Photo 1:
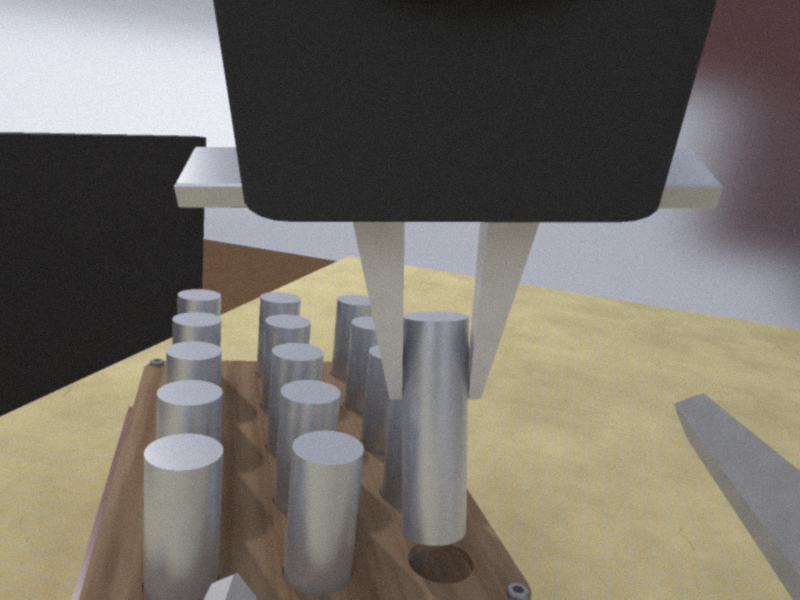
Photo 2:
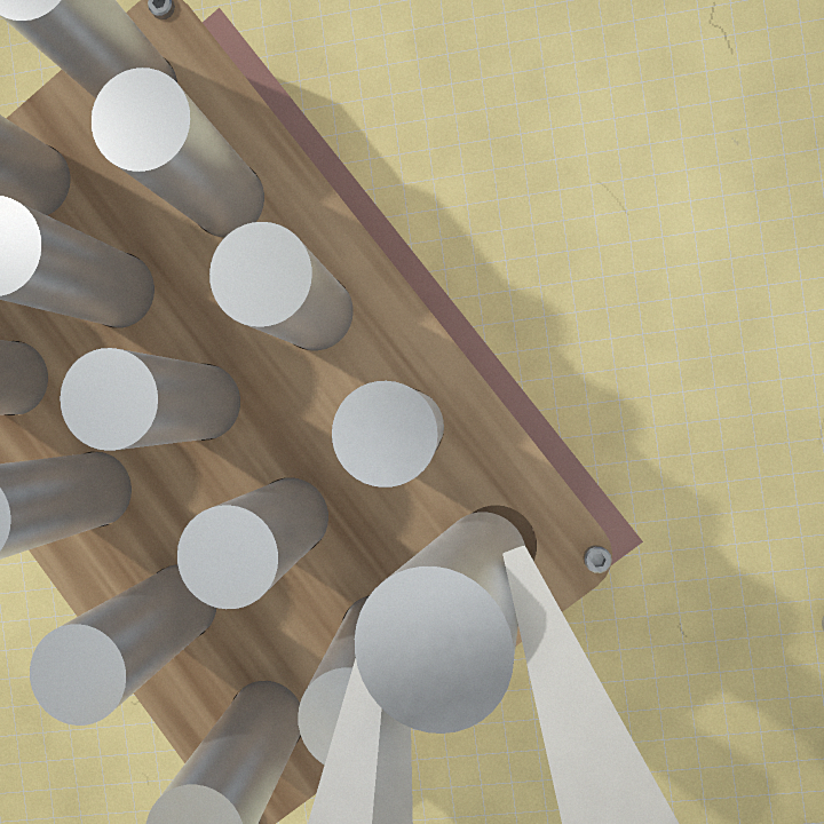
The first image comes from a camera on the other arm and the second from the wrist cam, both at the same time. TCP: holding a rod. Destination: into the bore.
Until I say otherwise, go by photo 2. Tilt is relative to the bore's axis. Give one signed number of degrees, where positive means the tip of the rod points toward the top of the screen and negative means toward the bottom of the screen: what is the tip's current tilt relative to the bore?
-4.5

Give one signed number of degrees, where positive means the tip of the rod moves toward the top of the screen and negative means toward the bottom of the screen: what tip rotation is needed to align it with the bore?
4.5

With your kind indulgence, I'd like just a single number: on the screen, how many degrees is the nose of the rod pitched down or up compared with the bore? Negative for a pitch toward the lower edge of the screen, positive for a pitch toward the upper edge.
-4.5°

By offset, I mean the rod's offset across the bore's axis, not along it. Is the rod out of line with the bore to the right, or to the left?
left

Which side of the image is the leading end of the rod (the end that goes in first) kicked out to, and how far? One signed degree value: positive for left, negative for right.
-8.3°
